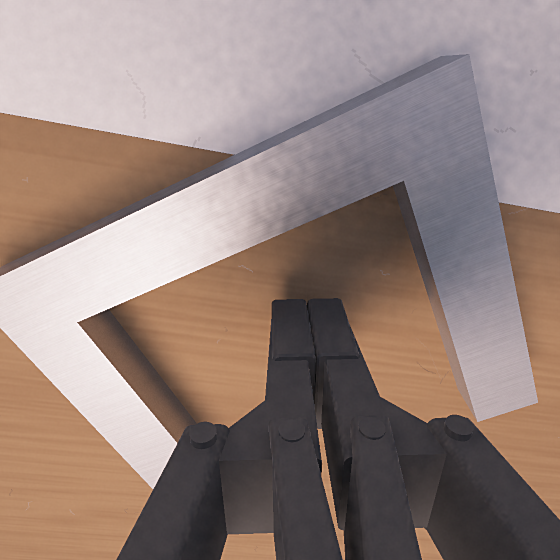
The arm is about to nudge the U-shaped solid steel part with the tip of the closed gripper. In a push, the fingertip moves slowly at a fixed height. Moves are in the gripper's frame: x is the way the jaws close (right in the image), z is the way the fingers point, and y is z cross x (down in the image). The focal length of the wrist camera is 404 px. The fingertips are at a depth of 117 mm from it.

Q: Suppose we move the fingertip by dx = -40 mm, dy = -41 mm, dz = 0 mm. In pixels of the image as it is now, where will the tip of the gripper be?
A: (145, 197)

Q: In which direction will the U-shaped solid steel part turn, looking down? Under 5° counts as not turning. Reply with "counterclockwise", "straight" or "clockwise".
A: straight

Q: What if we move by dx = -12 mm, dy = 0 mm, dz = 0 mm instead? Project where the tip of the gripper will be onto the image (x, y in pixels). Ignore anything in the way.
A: (265, 334)
